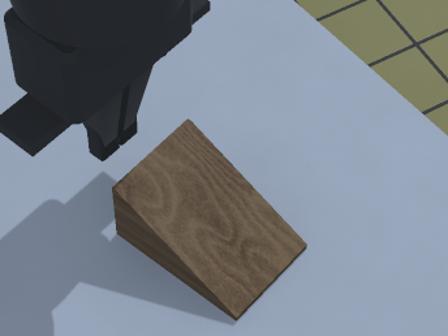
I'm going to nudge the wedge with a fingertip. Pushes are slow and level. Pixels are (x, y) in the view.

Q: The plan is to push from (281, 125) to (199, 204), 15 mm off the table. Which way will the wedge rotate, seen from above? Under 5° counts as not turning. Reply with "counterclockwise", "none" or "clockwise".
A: none
